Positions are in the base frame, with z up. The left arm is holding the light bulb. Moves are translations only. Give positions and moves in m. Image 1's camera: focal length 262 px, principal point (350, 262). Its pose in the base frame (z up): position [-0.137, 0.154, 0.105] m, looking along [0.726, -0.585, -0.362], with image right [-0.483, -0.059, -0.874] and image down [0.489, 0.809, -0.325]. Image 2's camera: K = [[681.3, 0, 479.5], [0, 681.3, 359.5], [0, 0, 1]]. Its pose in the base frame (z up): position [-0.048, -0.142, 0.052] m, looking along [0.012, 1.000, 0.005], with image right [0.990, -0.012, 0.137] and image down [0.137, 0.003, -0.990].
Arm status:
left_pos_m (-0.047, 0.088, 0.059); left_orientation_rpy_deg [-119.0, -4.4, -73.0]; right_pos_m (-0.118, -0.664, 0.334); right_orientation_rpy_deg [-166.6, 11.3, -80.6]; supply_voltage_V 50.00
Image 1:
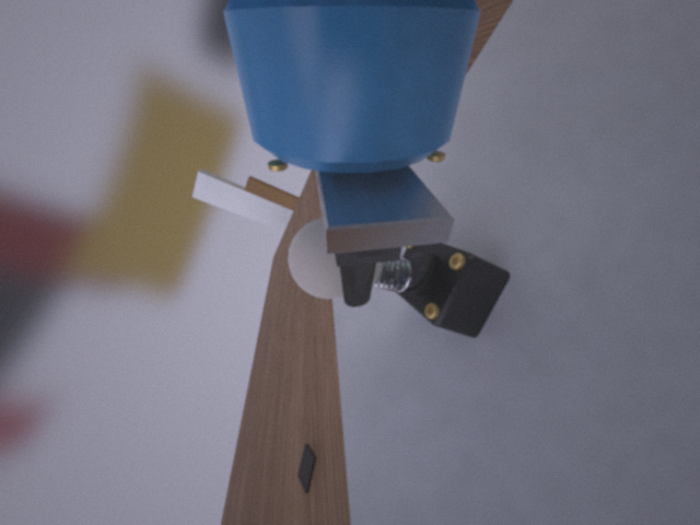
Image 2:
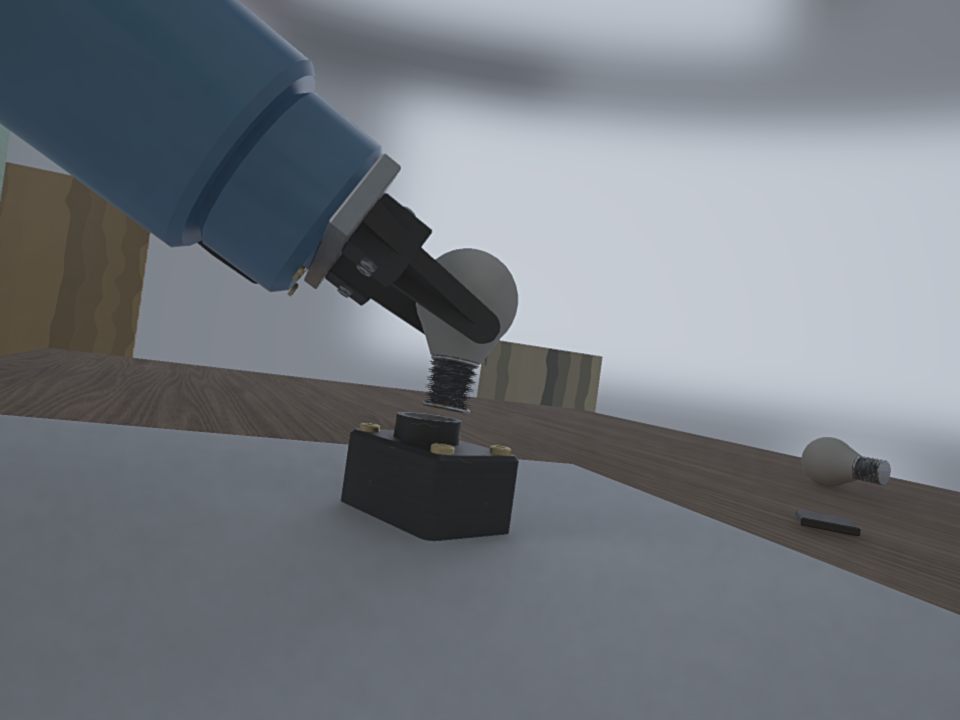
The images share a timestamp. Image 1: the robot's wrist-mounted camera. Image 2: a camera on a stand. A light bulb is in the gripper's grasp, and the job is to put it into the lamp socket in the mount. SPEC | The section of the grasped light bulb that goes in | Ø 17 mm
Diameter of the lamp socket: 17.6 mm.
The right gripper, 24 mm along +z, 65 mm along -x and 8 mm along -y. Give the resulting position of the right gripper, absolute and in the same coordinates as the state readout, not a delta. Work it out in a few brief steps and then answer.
Now at (-0.118, -0.664, 0.334)
Move by (-0.065, -0.008, 0.024)
x: -0.118 - 0.065 = -0.183
y: -0.664 - 0.008 = -0.672
z: 0.334 + 0.024 = 0.358
Final answer: (-0.183, -0.672, 0.358)
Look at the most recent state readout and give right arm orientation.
[-166.6, 11.3, -80.6]
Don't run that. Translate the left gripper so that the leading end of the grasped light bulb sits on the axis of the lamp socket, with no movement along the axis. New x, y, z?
(-0.052, 0.086, 0.059)
